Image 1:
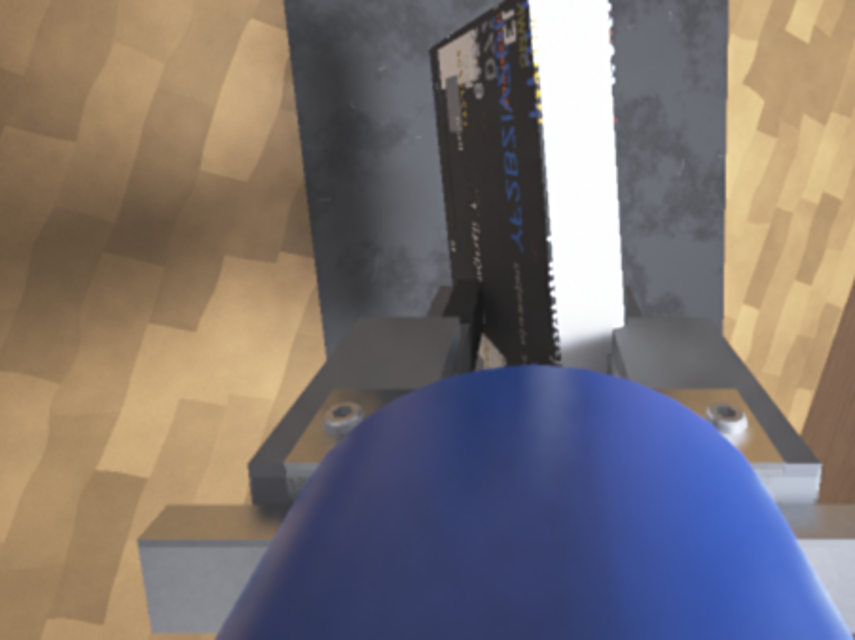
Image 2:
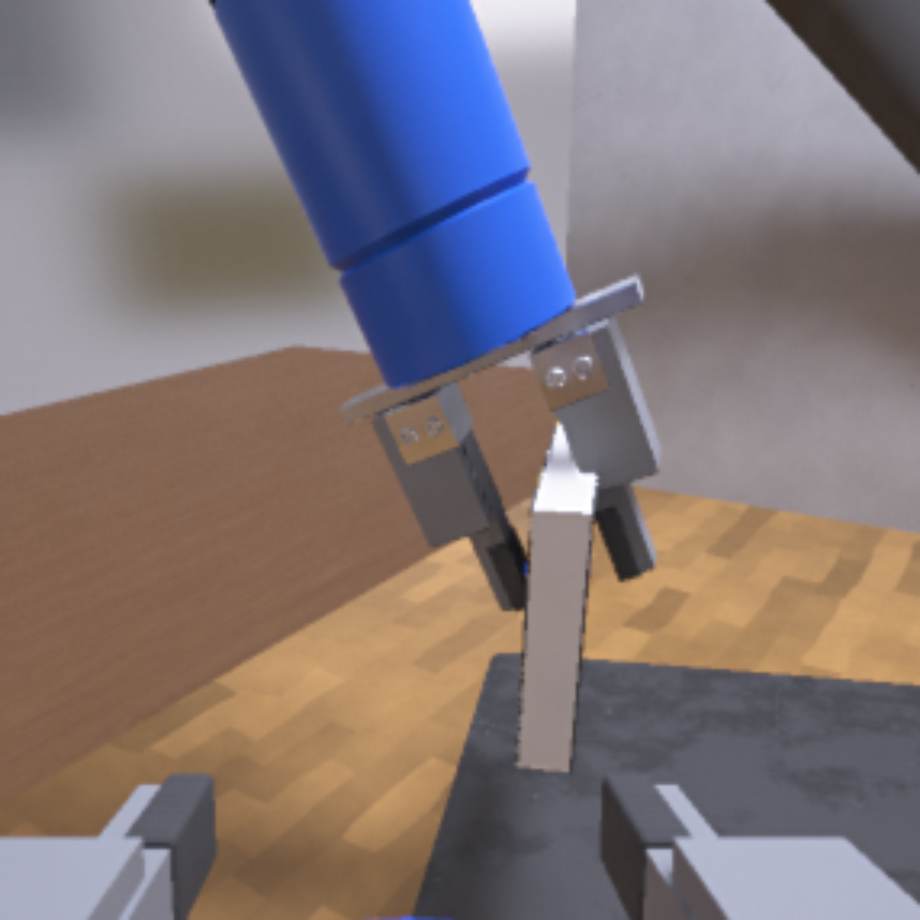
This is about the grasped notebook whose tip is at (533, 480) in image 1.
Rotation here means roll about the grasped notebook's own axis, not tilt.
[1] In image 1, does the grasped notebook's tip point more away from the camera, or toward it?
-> Away

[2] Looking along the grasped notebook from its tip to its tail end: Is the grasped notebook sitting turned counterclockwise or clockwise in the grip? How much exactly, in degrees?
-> 24 degrees clockwise

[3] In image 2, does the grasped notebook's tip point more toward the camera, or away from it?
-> Toward
